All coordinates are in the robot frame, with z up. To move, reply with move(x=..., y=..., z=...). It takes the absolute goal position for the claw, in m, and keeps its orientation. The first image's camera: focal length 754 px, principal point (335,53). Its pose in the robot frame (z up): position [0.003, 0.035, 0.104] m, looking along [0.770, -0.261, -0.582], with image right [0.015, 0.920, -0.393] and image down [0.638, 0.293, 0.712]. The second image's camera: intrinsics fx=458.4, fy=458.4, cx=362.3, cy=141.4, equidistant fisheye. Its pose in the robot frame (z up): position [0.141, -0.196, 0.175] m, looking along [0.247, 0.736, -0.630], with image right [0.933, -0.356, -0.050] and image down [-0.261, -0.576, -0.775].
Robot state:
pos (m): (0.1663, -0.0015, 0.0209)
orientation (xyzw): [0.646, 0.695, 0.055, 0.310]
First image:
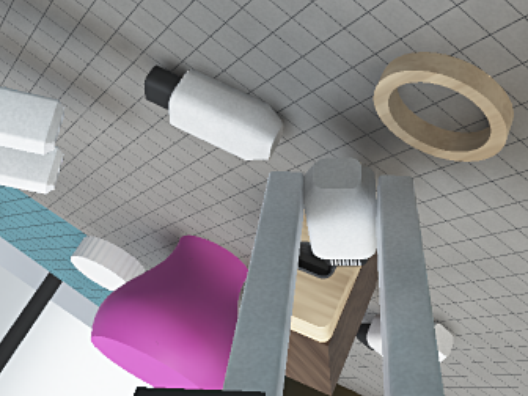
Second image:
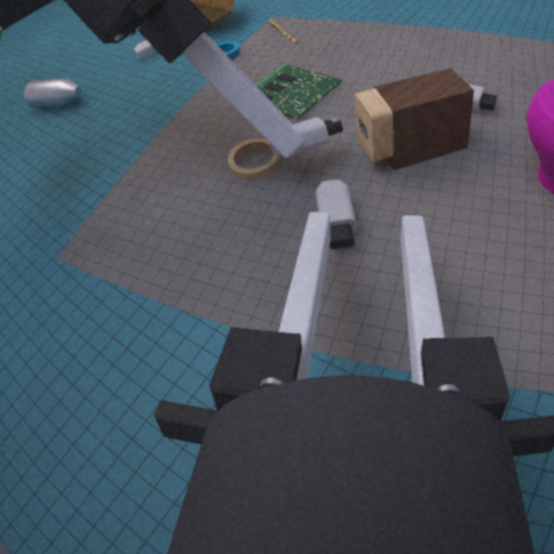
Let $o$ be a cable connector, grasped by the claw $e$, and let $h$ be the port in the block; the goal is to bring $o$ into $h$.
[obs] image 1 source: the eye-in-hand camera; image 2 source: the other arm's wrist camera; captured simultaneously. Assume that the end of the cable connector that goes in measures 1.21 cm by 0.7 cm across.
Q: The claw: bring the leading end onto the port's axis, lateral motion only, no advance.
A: move(x=0.1663, y=-0.0114, z=0.0215)

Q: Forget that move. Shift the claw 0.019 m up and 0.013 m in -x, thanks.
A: move(x=0.1533, y=-0.0015, z=0.0399)

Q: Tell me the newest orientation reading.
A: [0.646, 0.695, 0.055, 0.310]
